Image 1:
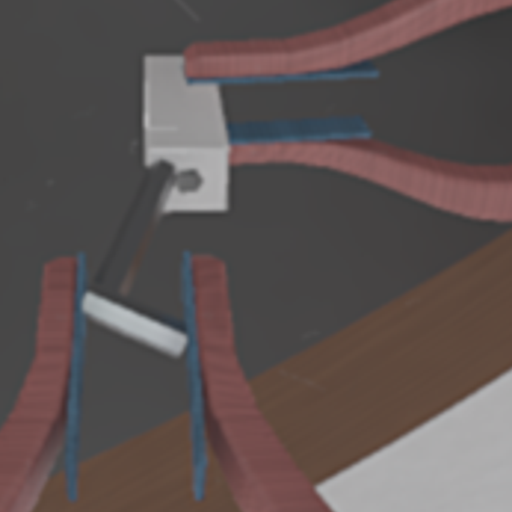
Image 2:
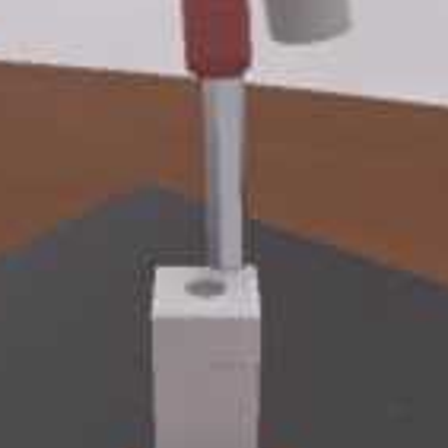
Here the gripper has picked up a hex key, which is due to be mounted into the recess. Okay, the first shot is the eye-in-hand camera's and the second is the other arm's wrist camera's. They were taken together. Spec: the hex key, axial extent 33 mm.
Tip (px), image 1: (163, 170)
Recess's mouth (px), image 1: (188, 181)
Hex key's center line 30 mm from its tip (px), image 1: (105, 299)
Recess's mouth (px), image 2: (206, 288)
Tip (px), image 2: (228, 267)
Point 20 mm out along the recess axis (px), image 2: (204, 107)
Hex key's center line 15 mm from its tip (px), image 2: (225, 131)
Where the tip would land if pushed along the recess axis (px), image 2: (228, 273)
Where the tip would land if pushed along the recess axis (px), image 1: (163, 167)
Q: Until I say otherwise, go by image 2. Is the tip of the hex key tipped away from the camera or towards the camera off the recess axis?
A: Towards
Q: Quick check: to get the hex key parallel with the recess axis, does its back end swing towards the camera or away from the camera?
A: Towards
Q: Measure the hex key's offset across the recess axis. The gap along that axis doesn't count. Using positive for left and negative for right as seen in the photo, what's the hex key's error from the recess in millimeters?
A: -2.4 mm
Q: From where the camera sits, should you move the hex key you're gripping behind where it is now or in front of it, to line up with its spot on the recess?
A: In front
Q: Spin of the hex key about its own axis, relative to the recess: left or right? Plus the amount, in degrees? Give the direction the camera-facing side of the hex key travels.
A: Left, 20°
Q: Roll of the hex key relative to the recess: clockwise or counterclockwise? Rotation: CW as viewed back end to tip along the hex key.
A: Clockwise
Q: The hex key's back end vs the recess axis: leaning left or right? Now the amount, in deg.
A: Left, 1°
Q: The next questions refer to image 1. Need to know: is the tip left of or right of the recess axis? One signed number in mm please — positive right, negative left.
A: -3.5
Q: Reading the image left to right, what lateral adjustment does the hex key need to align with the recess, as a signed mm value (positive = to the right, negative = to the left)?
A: +3.5 mm
